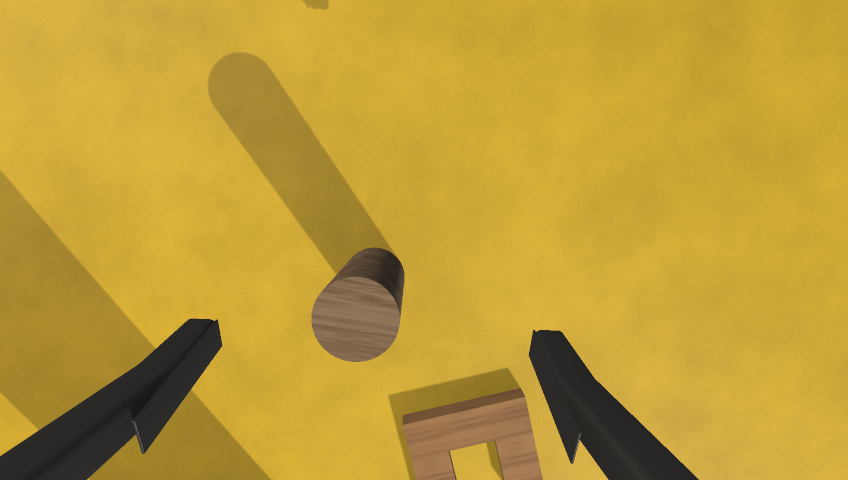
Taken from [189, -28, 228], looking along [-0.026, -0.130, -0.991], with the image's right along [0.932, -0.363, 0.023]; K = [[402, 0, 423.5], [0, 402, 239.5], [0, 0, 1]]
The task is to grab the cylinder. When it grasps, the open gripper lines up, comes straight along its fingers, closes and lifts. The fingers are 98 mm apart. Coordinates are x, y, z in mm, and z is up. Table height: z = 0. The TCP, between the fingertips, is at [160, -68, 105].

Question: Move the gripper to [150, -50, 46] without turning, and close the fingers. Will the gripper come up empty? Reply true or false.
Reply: false

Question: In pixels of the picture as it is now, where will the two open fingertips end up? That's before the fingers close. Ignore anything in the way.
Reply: [243, 258] and [459, 266]

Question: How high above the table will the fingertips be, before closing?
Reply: 46 mm

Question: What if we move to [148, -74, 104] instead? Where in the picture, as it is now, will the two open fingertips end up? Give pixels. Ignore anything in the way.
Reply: [194, 363] and [500, 372]

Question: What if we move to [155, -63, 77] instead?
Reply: [238, 298] and [493, 307]
